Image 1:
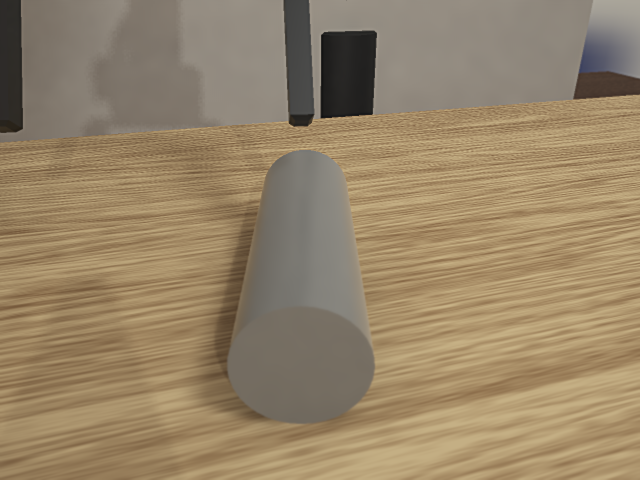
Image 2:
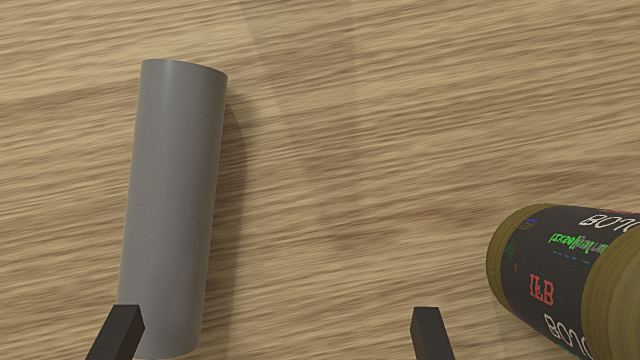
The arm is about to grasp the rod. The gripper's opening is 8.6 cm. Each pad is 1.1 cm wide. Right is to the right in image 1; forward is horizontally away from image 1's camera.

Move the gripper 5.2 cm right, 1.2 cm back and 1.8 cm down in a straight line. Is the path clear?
Yes
